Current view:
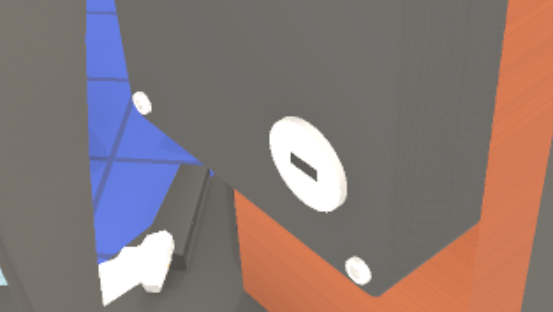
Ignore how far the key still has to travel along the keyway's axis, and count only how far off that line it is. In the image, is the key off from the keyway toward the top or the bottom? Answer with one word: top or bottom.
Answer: top
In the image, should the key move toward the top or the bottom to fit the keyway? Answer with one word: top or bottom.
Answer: bottom
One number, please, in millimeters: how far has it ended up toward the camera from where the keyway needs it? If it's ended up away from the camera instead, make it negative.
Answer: -1.8 mm
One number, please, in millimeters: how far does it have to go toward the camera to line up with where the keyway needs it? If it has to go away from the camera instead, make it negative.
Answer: +1.8 mm
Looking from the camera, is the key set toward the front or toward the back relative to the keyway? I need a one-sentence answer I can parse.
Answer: It is set toward the back.
